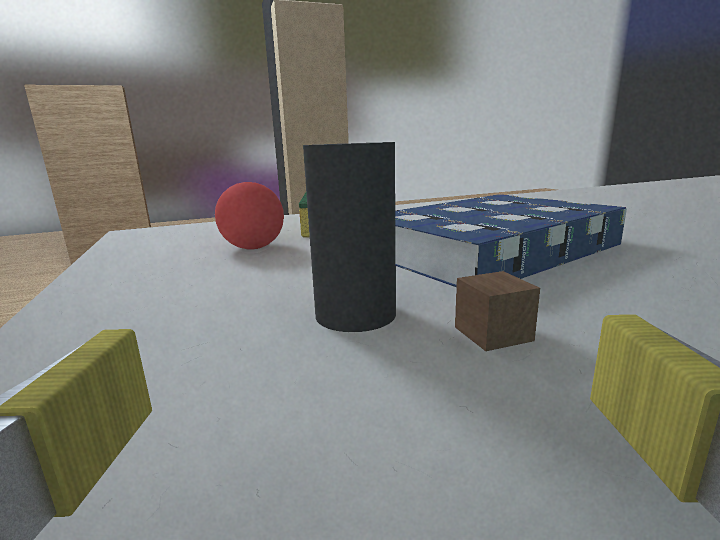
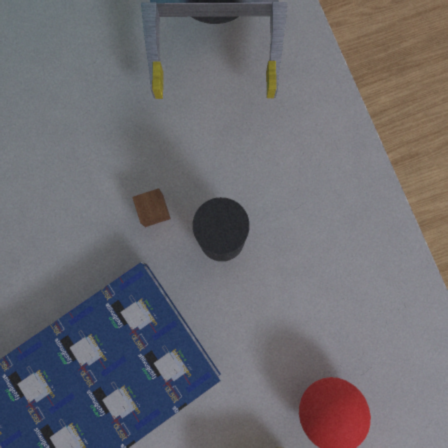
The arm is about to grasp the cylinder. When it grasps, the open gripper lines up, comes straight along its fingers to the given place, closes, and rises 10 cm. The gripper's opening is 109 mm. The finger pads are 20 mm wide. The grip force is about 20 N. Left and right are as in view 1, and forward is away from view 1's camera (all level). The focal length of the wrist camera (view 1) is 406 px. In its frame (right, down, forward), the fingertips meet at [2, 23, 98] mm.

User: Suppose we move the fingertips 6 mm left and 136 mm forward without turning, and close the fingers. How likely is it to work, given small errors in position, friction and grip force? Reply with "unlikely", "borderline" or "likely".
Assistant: borderline
